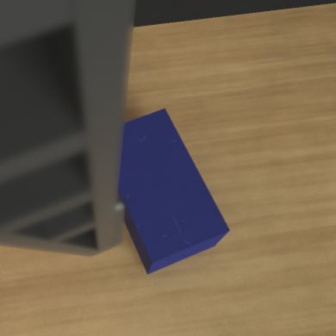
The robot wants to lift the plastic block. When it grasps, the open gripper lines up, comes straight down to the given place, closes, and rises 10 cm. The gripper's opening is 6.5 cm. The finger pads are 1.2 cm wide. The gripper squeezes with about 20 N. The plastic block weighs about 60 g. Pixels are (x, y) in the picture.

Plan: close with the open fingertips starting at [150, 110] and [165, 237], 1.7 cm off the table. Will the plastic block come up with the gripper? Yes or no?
No
